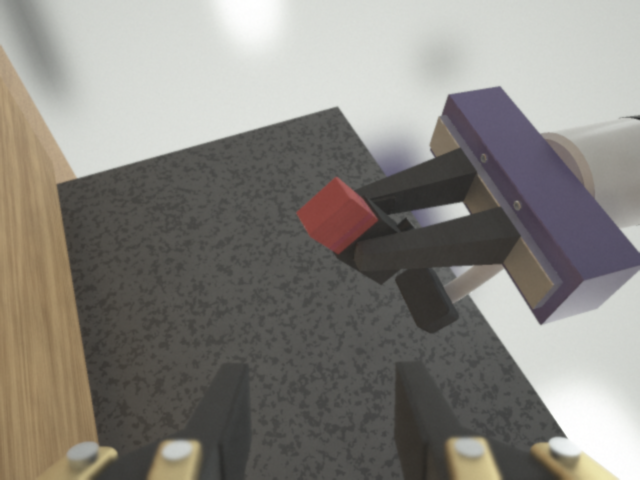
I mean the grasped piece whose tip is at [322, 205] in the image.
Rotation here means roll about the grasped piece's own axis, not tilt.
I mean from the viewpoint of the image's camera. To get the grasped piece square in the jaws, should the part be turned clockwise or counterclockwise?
Clockwise

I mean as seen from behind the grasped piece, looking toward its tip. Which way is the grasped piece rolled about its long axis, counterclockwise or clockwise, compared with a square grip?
Clockwise

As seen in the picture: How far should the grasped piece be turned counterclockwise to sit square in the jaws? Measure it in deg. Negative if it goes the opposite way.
-9

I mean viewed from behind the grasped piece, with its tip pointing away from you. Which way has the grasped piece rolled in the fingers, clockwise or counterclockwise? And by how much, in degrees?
Clockwise, 9°
